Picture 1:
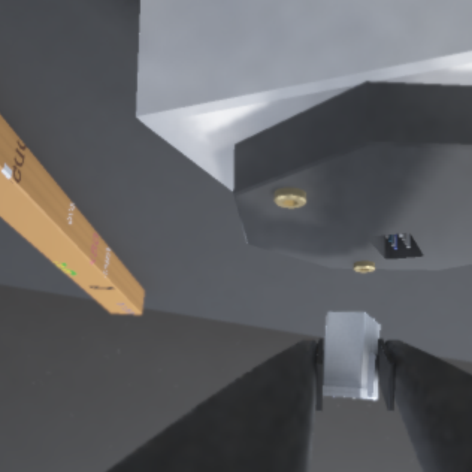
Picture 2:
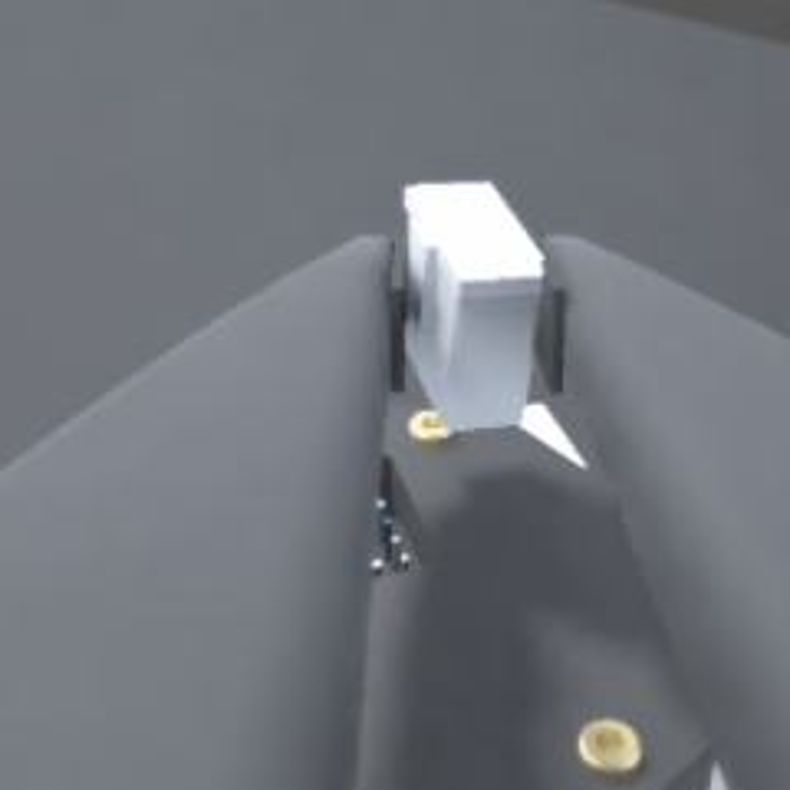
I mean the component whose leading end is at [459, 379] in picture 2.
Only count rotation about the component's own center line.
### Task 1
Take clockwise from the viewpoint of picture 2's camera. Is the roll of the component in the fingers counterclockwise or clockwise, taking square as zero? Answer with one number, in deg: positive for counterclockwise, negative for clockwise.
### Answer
15.0
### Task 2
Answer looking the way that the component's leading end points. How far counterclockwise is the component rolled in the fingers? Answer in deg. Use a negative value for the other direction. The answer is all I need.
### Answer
15.0
